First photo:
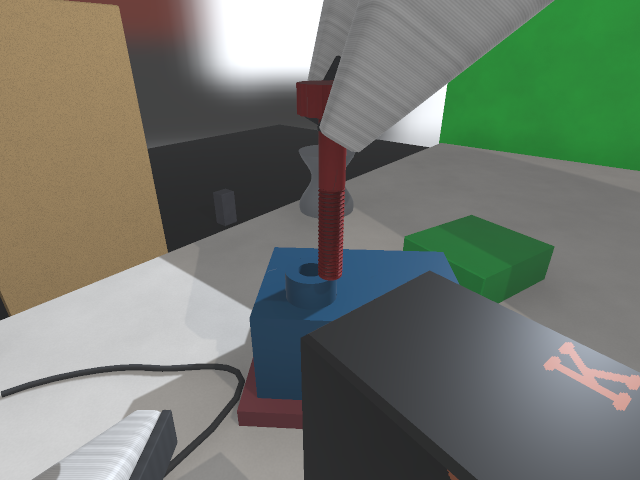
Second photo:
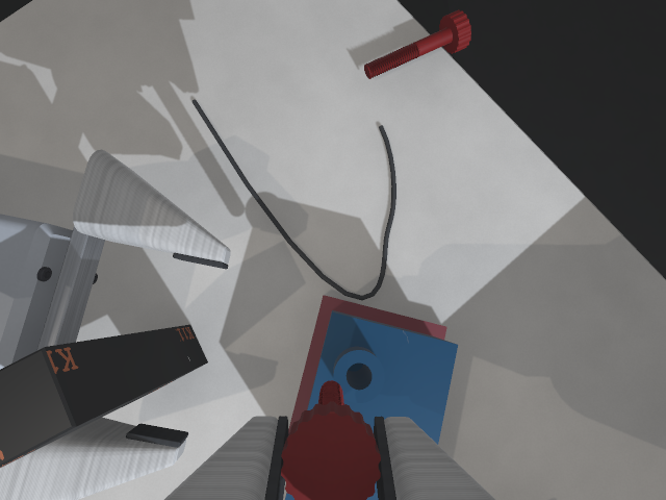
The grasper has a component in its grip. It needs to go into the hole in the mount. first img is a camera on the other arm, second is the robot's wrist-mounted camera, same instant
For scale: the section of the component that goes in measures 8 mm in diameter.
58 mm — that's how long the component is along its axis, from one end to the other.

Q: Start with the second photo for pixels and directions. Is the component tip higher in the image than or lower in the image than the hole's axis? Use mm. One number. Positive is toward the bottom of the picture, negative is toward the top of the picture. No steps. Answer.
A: 4.5
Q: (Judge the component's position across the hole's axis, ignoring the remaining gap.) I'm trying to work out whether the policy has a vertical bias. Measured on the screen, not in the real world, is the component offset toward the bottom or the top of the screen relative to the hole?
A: Bottom
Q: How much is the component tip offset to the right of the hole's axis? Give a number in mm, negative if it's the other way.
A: -9.9
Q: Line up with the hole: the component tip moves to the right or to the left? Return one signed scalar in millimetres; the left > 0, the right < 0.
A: -9.9
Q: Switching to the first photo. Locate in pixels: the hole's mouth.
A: (311, 269)
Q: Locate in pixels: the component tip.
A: (330, 274)
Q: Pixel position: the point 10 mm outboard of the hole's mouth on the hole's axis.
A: (310, 244)
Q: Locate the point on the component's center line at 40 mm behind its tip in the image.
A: (332, 151)
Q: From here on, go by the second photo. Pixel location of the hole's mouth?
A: (359, 376)
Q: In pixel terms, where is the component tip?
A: (331, 392)
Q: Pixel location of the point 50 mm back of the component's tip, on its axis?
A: (330, 449)
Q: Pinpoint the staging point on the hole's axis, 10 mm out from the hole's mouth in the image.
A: (361, 382)
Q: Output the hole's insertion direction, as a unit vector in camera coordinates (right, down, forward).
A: [0.00, 0.14, 0.99]
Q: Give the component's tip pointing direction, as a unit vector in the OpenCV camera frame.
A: [0.00, 0.14, 0.99]
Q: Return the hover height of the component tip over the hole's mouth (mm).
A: 3.4 mm
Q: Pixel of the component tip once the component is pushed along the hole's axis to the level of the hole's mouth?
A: (331, 389)
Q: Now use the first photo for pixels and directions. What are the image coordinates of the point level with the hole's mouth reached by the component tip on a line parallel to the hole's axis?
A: (330, 283)
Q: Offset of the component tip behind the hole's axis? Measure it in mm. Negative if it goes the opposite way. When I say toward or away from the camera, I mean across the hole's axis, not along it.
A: -8.9
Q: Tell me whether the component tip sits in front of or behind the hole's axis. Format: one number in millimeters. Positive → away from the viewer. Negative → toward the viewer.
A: -8.9
